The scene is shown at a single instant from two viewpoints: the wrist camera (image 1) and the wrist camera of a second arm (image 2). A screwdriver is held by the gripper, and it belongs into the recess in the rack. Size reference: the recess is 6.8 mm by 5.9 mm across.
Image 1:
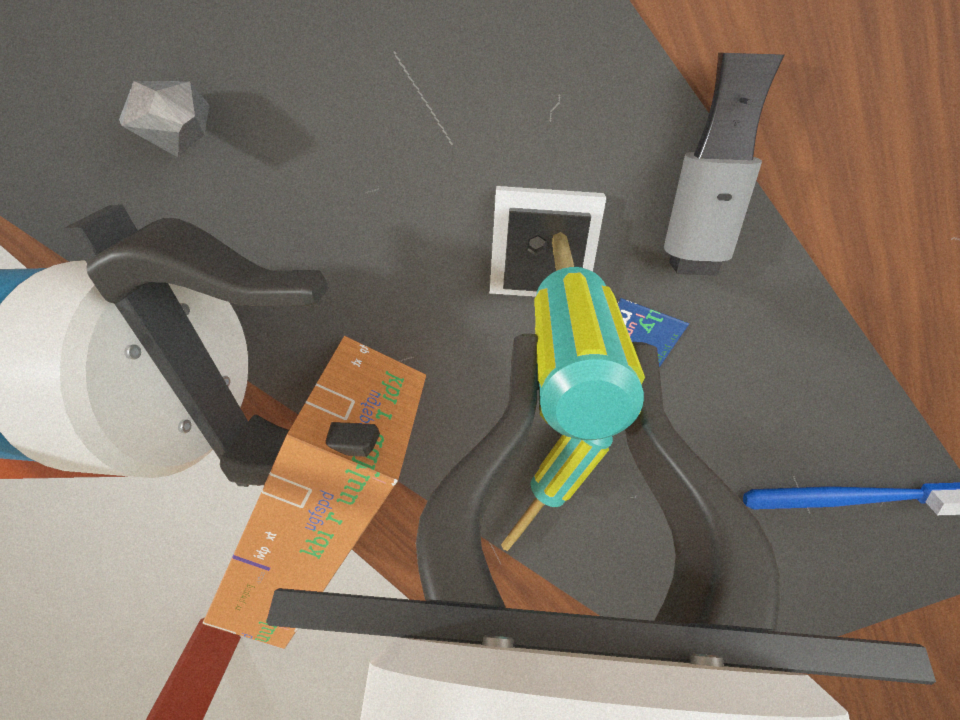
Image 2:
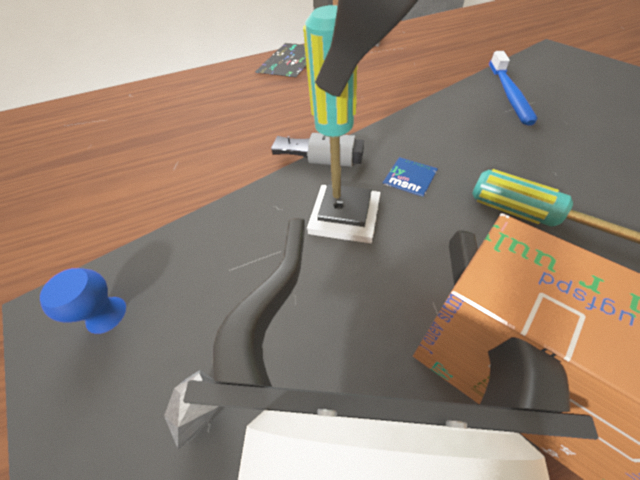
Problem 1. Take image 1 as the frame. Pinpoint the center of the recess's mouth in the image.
(537,245)
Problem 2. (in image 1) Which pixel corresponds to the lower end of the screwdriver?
(559,239)
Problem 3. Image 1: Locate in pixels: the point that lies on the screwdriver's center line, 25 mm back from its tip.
(564,263)
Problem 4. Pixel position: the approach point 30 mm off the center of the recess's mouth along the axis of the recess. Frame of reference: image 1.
(540,275)
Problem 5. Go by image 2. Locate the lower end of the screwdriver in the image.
(336,195)
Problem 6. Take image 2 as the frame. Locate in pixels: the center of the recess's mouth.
(338,205)
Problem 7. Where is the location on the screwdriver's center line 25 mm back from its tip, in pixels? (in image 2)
(335,167)
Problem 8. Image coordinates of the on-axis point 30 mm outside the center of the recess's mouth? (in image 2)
(338,170)
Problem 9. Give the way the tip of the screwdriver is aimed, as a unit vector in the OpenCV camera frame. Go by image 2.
[0.07, 0.59, 0.80]
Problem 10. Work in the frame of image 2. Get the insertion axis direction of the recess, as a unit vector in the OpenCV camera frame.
[0.06, 0.60, 0.80]
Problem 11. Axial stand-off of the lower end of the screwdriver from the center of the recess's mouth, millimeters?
0.2 mm
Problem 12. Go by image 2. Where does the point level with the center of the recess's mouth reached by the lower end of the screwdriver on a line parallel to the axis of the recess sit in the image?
(336,196)
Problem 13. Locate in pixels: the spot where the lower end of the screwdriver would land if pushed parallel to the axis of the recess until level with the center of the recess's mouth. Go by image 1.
(559,239)
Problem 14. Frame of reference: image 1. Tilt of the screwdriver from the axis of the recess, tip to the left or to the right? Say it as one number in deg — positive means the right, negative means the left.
0
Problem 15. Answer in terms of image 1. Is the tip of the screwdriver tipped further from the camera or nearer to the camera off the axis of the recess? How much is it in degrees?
1 deg further
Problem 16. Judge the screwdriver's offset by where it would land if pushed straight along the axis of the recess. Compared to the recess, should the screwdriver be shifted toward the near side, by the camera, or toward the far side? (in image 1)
Toward the far side, 0.6 mm.
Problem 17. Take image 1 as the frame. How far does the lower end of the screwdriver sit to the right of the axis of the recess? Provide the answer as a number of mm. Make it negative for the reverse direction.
8.8
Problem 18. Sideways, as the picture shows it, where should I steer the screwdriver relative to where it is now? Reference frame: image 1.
Further left
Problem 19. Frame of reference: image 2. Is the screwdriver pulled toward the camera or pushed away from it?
pushed
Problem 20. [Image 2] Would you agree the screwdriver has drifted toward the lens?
No
